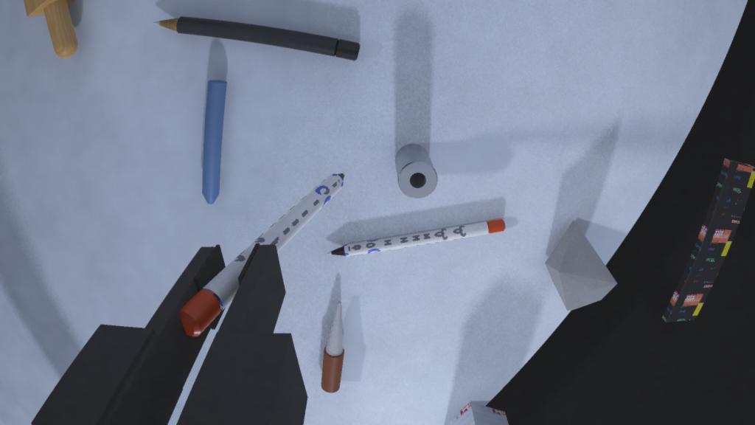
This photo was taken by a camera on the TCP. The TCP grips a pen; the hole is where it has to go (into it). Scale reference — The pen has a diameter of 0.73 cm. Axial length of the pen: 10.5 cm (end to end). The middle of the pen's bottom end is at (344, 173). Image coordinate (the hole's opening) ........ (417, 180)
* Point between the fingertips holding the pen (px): (243, 268)
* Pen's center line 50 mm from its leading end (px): (291, 222)
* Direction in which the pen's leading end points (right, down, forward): [0.27, -0.40, 0.87]
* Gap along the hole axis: 1.0 cm
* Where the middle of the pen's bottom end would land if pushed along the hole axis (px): (345, 166)
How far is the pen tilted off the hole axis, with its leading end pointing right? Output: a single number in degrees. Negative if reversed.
16
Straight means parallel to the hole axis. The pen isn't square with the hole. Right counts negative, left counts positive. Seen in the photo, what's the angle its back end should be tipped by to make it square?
-16°
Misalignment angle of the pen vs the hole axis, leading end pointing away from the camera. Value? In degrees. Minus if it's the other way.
1
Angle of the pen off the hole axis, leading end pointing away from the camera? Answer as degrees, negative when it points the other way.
1
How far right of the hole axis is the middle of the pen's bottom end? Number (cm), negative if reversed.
-3.3
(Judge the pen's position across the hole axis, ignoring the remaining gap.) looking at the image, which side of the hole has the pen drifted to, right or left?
left
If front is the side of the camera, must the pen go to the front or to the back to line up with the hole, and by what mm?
To the back, 9 mm.
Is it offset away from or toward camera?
Toward
